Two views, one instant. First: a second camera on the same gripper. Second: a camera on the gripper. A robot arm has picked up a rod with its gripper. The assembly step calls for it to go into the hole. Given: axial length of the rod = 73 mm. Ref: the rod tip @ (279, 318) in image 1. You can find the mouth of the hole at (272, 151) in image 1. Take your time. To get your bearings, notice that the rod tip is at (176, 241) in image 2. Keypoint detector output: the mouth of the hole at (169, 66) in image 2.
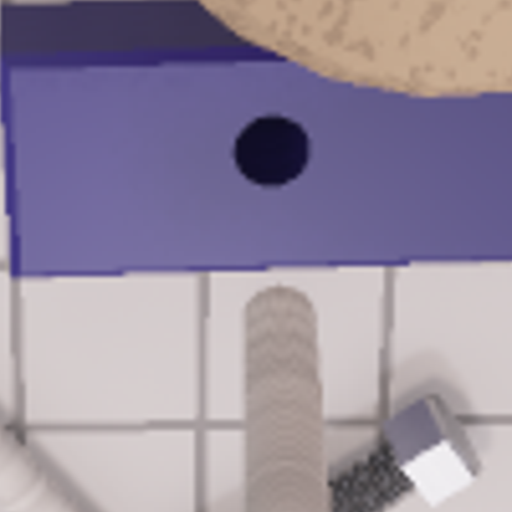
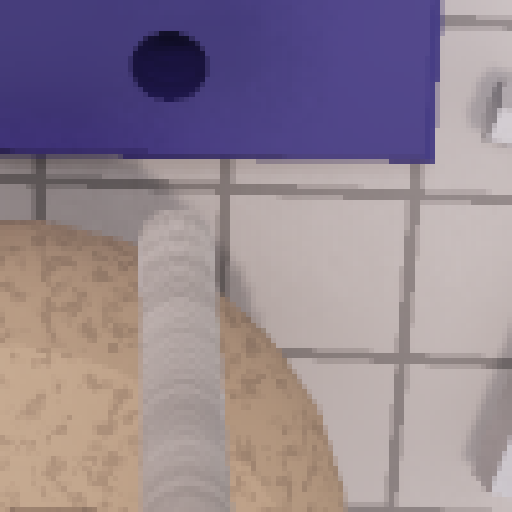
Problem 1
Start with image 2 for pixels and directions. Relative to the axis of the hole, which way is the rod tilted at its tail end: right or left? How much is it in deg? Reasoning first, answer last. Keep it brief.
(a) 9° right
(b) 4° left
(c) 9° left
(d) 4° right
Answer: Leading end at (176, 241)
30 mm back along its center line: (182, 400)
If it were straight, that would be at (160, 399)
The difference has a component of 21.5 px right
At about 11.33 px/mm, that's 21.5 / 11.33 = 1.9 mm
Its tail end leans asin(1.9 / 30) = 4° that way, so its leading end points left
Answer: d
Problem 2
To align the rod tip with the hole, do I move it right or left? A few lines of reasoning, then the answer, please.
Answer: Leading end at (176, 241), hole at (169, 66)
Gap along the axis ≈ 43.1 mm
Pushed straight in, it lands at (192, 70)
Its miss has a component of 23.8 px right
Scale that way ≈ 8.58 px/mm
Offset = 23.8 / 8.58 = 2.8 mm
Answer: Left
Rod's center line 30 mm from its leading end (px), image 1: (285, 474)
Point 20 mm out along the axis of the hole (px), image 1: (286, 223)
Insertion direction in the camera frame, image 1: [-0.04, -0.44, 0.90]
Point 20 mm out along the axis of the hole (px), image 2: (160, 139)
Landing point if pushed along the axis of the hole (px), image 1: (248, 148)
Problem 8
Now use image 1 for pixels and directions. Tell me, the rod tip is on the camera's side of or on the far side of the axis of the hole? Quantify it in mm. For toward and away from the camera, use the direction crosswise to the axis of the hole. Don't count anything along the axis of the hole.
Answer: Camera's side, 0.9 mm
